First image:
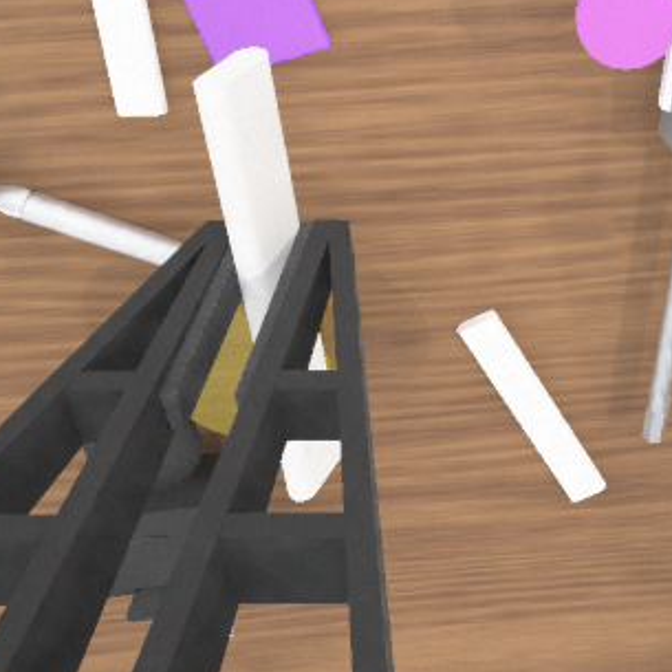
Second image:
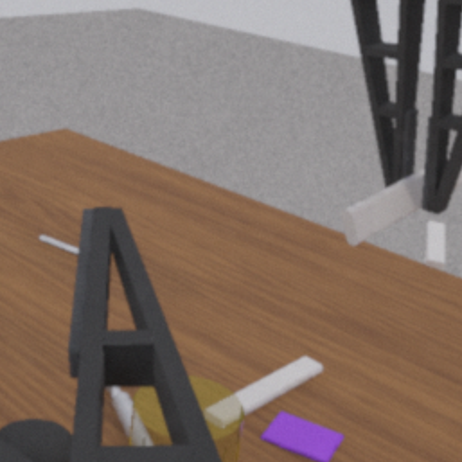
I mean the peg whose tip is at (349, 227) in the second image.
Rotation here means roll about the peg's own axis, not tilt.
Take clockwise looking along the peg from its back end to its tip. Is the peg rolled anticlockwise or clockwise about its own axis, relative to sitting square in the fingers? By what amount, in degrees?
19° clockwise

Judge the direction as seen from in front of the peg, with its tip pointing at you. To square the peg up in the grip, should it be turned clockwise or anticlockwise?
Clockwise

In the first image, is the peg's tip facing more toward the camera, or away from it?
Away

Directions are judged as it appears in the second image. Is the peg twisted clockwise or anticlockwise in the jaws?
Anticlockwise

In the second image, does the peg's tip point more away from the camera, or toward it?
Toward
